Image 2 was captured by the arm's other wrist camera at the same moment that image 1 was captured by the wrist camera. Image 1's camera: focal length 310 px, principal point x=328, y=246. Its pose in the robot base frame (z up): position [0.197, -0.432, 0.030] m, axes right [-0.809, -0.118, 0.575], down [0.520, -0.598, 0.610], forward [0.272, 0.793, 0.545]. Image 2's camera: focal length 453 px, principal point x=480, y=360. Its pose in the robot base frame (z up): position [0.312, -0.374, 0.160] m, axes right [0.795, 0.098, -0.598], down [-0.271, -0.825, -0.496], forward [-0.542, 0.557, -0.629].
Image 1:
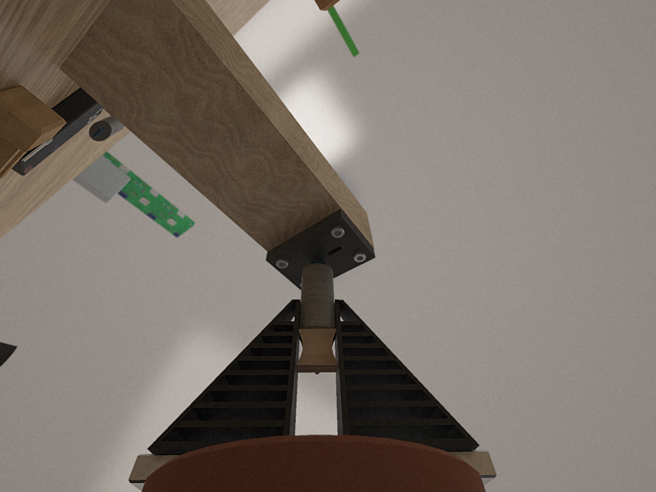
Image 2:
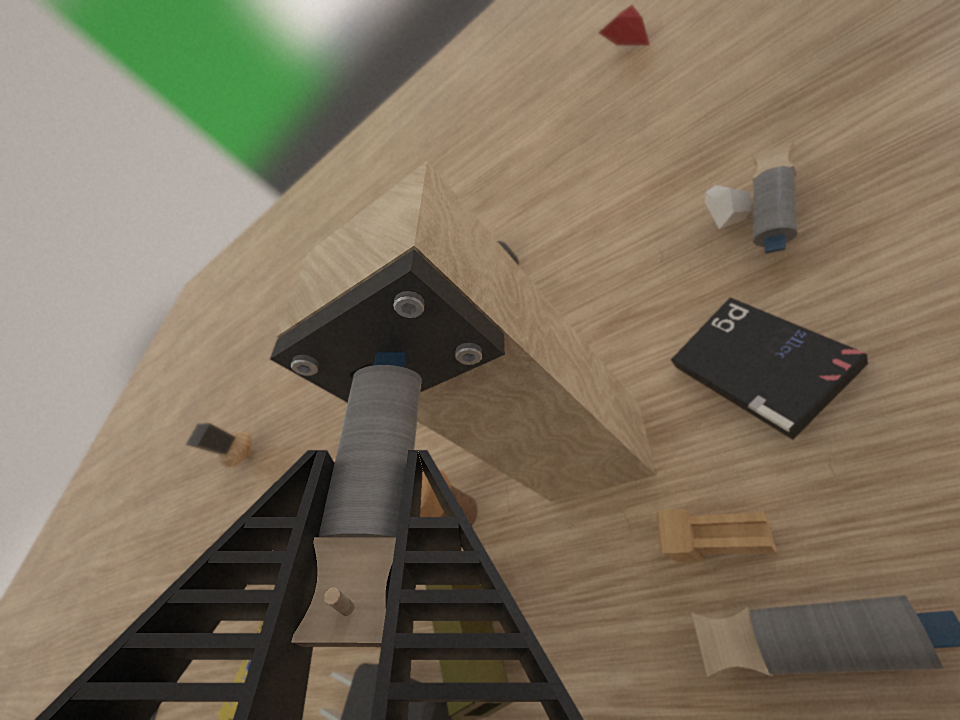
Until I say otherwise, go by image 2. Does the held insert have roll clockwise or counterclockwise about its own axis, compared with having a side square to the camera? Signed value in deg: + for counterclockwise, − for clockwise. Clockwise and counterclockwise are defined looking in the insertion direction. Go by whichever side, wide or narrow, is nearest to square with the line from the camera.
14
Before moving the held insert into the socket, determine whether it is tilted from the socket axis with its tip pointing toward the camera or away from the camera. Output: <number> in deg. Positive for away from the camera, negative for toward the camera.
0
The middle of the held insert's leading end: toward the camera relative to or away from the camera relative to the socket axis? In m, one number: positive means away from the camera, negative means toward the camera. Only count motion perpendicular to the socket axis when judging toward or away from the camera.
-0.0082
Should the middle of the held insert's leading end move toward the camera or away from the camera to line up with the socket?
away
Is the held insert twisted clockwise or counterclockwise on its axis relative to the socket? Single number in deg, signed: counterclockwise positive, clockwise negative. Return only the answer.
-37
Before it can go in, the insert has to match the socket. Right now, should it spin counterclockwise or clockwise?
counterclockwise
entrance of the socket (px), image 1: x=334, y=250
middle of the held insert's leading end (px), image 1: x=317, y=261
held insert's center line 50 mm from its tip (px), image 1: x=317, y=360
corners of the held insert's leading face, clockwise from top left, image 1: x=310, y=259, x=324, y=259, x=324, y=262, x=310, y=262
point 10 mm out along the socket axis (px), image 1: x=335, y=266
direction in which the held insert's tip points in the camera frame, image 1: [-0.02, -0.65, 0.76]
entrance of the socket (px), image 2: x=361, y=371
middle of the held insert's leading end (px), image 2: x=391, y=354
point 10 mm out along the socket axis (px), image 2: x=353, y=408
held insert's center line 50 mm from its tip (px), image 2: x=348, y=619
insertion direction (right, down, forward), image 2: [0.01, -0.79, 0.62]
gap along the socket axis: 0.0001 m
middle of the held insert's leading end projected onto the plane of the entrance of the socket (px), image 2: x=391, y=353
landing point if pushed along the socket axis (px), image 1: x=317, y=260
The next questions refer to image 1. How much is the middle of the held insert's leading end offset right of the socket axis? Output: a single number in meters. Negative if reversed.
-0.0080
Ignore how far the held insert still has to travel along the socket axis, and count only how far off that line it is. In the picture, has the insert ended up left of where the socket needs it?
Yes
